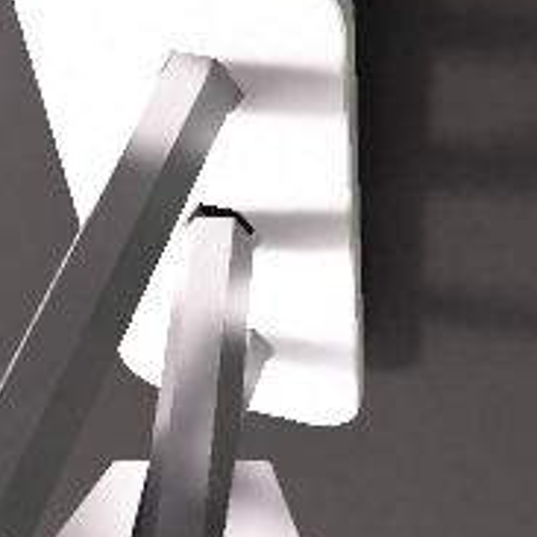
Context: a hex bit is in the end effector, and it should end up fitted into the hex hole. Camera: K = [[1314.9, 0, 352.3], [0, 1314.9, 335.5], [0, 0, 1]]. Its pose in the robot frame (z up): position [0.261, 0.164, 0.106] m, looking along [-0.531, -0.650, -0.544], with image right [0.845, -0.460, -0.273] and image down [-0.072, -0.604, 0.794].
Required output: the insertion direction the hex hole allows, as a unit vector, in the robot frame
[0.00, 0.00, -1.00]
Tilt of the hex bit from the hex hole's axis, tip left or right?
Left
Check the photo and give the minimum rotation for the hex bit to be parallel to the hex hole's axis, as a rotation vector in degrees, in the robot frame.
[2, -19, 0]
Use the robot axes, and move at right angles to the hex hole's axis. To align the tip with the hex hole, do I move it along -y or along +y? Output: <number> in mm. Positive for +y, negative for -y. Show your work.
Move right ≈ 0.0 mm, along [0.67, -0.74, 0.00]
Move to the far side ≈ 0.0 mm, along [-0.74, -0.67, 0.00]
y: 0.0 × -0.74 + 0.0 × -0.67 = 0.0 mm
So: 0.0
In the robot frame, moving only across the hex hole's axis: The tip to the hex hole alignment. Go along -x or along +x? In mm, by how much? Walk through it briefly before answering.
Move right ≈ 0.0 mm, along [0.67, -0.74, 0.00]
Move to the far side ≈ 0.0 mm, along [-0.74, -0.67, 0.00]
x: 0.0 × 0.67 + 0.0 × -0.74 = 0.0 mm
So: 0.0 mm
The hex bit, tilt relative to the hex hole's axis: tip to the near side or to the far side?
Far side
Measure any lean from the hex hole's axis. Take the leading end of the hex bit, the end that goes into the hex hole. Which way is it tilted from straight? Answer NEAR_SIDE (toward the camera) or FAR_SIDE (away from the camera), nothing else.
FAR_SIDE
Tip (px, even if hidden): (217, 238)
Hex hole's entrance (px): (220, 231)
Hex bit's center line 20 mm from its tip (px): (204, 354)
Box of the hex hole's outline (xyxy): [186, 206, 255, 254]
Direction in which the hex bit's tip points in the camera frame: [0.00, -0.71, 0.70]
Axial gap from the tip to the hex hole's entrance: 1.3 mm
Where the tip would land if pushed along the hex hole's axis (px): (221, 231)
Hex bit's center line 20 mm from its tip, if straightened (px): (160, 368)
